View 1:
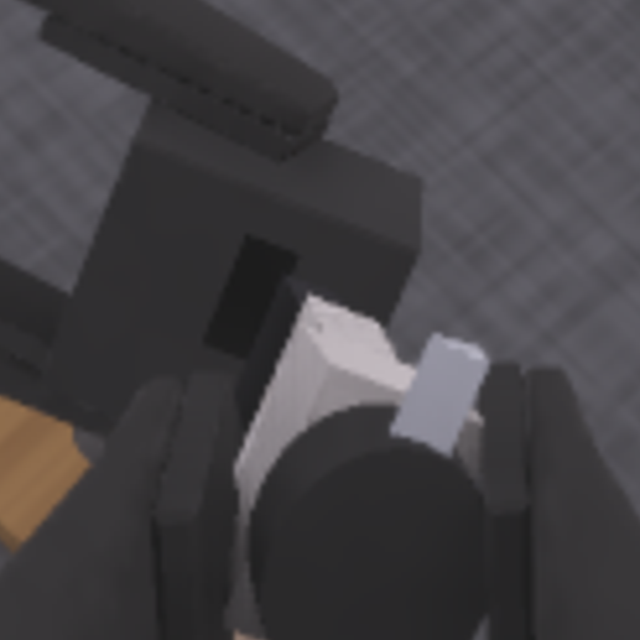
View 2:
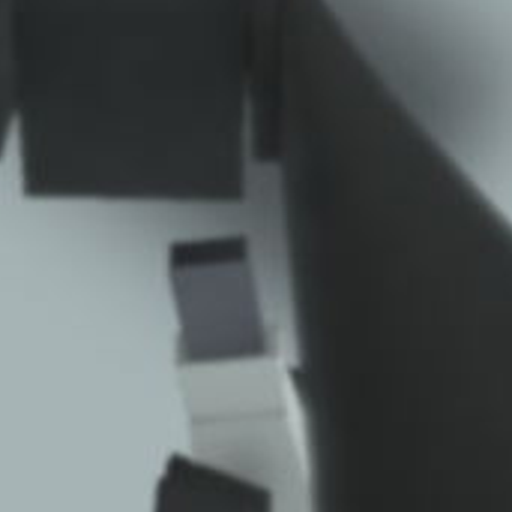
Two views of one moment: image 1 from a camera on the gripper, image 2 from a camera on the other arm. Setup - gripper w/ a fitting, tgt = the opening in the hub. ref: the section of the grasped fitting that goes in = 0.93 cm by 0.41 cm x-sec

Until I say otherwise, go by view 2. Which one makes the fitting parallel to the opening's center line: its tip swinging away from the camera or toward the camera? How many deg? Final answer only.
away, 5°
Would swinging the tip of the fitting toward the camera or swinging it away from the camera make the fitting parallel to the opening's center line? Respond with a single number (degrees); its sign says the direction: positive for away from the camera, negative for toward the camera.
+5
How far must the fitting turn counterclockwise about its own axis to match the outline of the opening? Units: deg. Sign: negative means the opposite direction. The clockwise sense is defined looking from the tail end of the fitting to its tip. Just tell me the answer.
+1
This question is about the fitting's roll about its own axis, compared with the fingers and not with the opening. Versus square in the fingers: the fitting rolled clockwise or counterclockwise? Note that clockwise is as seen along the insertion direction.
clockwise
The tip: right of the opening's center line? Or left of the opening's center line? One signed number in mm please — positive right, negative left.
+4.2
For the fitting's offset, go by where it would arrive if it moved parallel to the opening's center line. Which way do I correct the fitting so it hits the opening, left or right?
left
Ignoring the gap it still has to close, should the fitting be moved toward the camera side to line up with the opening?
Yes
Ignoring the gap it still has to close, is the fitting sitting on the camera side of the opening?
No
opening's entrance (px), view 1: [250, 299]
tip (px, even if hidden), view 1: [285, 342]
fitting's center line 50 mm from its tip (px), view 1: [369, 556]
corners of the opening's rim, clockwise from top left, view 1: [246, 233], [300, 255], [254, 364], [201, 343]
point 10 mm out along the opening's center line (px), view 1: [241, 339]
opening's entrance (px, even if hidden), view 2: [166, 124]
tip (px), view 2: [207, 251]
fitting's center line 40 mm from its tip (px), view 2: [253, 472]
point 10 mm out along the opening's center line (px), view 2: [168, 199]
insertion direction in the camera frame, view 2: [0.00, -0.88, -0.47]
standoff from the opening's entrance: 19.4 mm
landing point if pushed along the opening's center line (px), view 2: [206, 111]
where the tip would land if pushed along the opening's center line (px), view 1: [299, 264]
